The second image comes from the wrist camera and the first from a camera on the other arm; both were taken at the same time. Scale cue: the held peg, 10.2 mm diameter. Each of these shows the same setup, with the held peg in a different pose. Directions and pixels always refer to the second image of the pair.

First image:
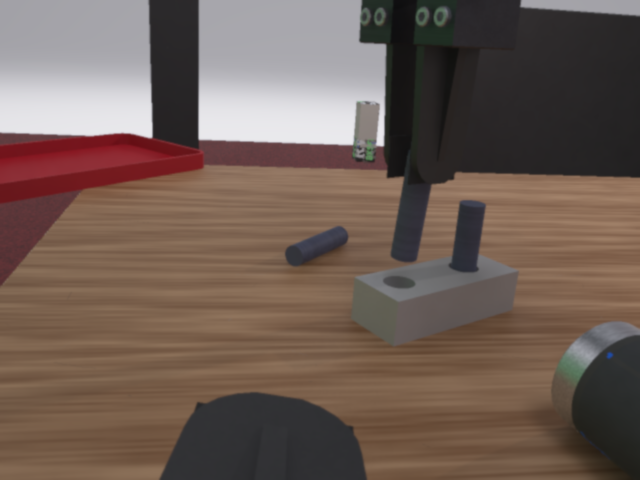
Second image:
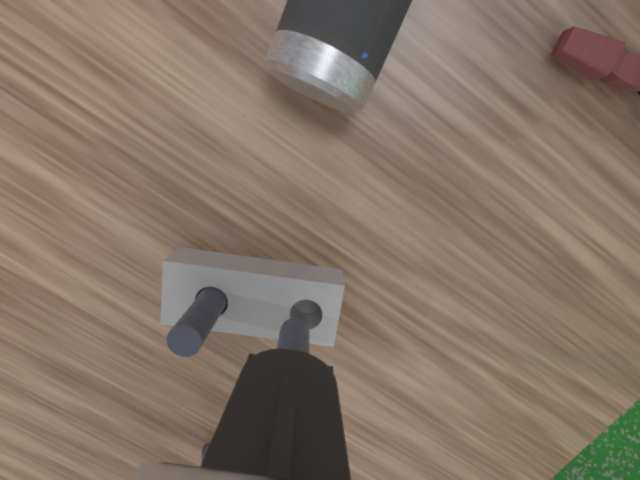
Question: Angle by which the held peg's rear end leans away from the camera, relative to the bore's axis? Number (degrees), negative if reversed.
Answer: -5.9

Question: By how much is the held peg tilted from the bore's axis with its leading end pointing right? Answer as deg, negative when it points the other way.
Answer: -0.6
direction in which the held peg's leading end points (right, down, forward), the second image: [-0.03, -0.15, 0.99]
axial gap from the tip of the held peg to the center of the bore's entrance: 8.9 mm

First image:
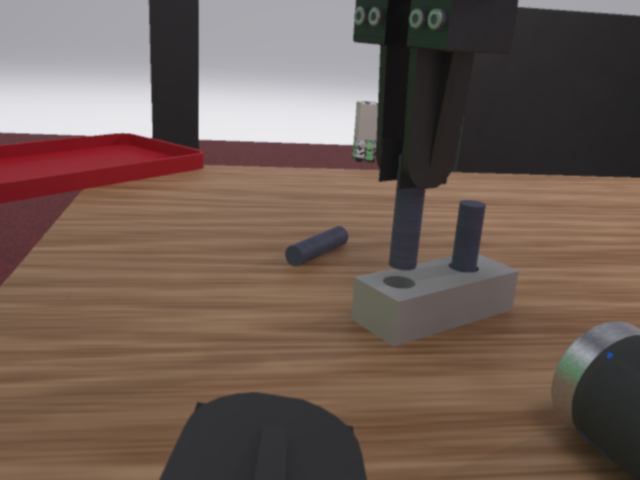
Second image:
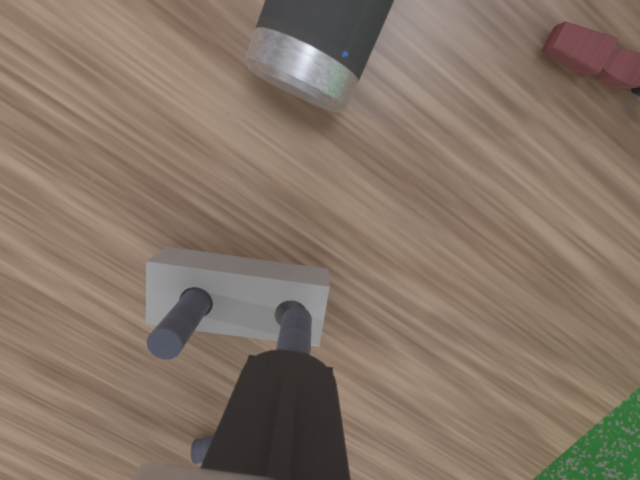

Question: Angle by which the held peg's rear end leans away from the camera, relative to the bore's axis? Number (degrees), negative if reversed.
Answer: -0.1

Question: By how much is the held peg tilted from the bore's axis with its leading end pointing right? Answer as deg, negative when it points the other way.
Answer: -0.1
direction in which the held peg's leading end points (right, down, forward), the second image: [0.00, -0.28, 0.96]
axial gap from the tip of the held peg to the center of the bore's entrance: 8.3 mm

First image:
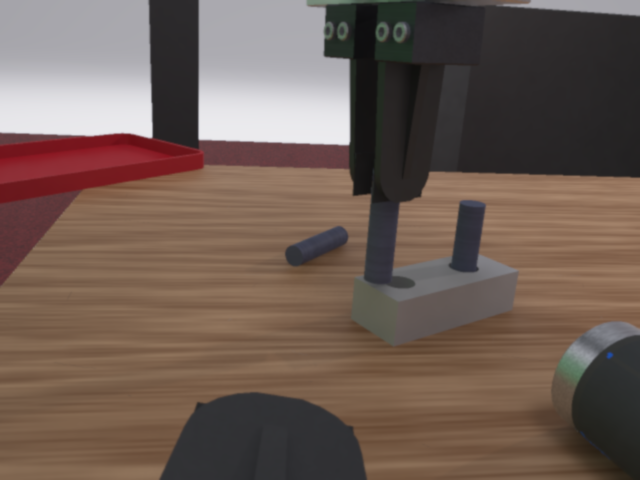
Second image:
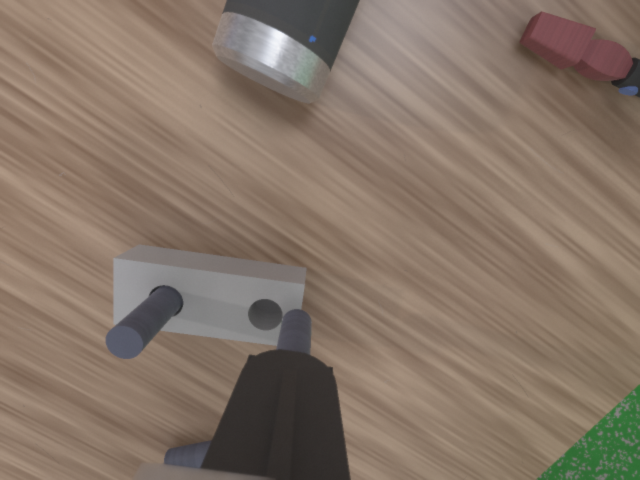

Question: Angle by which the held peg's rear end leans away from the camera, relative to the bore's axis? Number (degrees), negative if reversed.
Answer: 0.0

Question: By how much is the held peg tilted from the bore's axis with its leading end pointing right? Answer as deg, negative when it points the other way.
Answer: 0.0
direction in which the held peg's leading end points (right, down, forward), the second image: [0.00, -0.25, 0.97]
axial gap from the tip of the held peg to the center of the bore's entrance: 3.6 mm

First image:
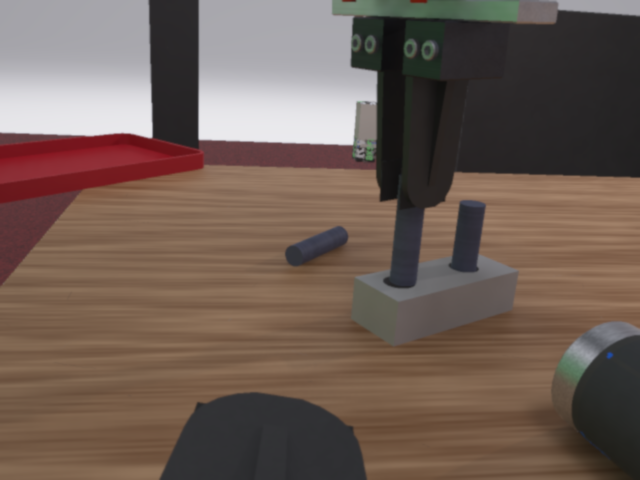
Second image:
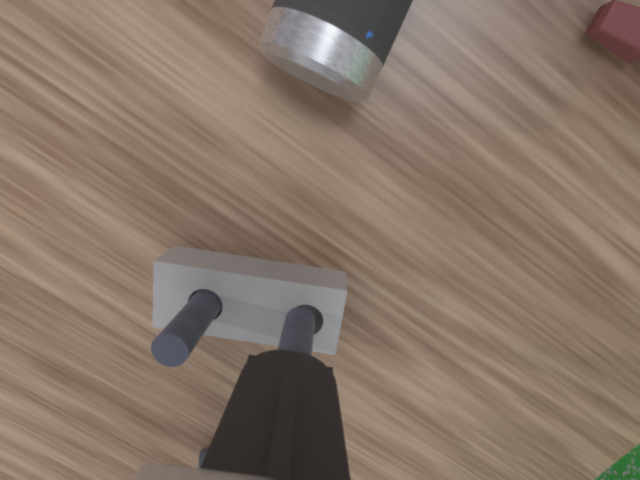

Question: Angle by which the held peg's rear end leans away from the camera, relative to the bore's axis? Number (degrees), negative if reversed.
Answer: 0.0

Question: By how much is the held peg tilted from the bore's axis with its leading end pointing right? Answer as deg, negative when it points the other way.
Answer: -0.4
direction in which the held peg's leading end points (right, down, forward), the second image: [0.03, -0.28, 0.96]
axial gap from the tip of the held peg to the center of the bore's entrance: 0.2 mm

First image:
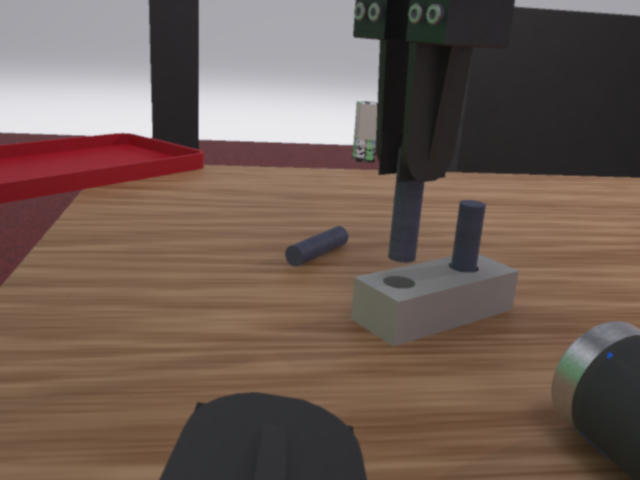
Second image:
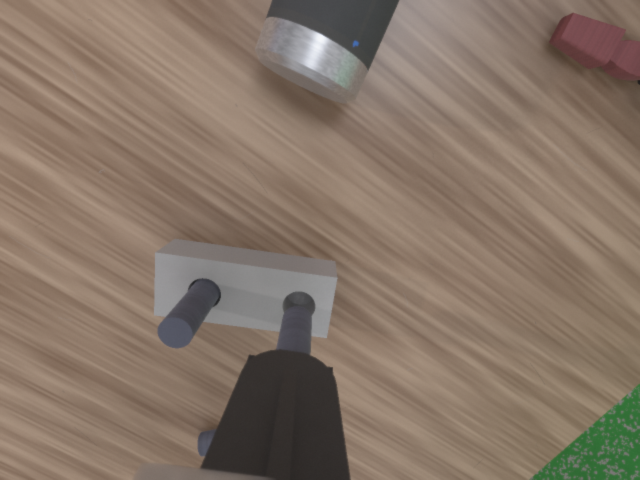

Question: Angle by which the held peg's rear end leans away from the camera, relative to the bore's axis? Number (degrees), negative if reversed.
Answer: 0.0

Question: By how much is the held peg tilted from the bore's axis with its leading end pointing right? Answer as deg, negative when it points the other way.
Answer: 0.0
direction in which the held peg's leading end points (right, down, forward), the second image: [0.00, -0.28, 0.96]
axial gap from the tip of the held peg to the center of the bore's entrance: 9.7 mm

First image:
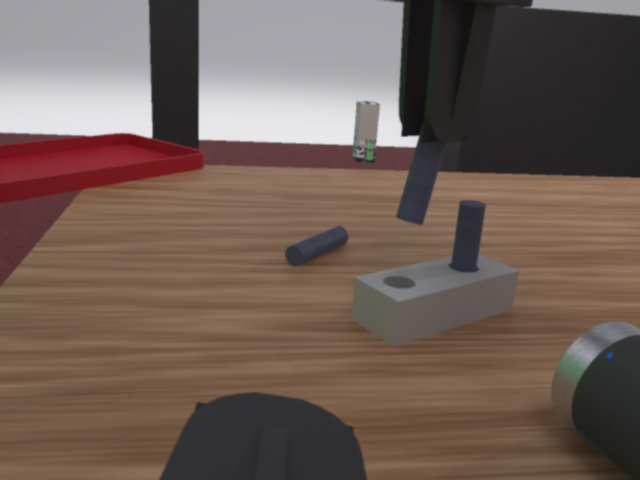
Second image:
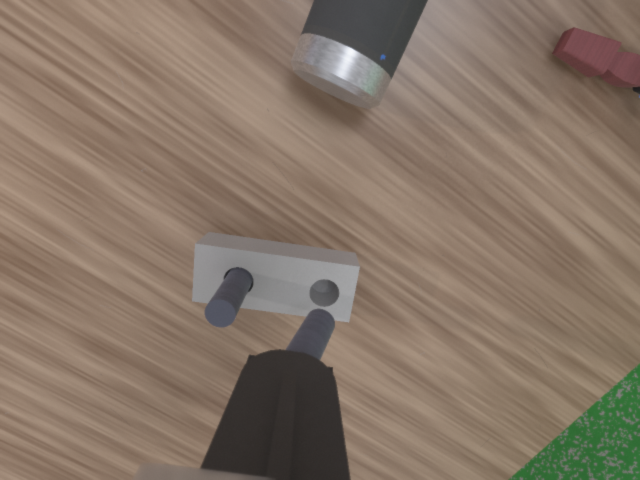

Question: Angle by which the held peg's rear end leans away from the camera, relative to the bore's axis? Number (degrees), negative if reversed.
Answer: -1.2

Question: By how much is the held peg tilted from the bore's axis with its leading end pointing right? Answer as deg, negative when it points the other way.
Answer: 14.9
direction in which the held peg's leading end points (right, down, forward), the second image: [0.26, -0.26, 0.93]
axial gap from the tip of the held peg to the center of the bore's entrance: 23.8 mm
